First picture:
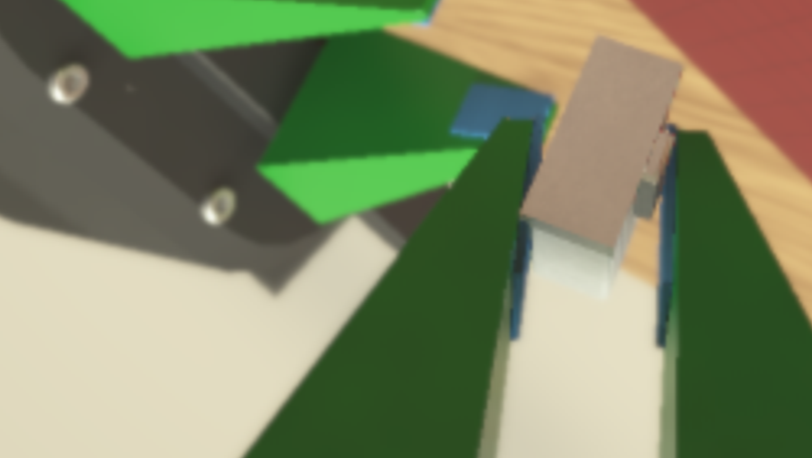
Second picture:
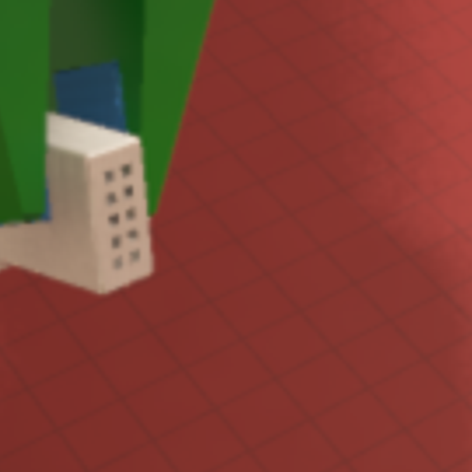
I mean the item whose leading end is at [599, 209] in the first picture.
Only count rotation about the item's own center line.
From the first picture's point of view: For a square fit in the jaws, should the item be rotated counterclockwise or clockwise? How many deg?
Counterclockwise, 16.9 degrees
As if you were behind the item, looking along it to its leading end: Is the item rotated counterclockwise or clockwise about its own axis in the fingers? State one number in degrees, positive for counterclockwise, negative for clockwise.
-16.9
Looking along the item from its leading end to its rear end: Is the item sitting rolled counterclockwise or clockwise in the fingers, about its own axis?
Counterclockwise
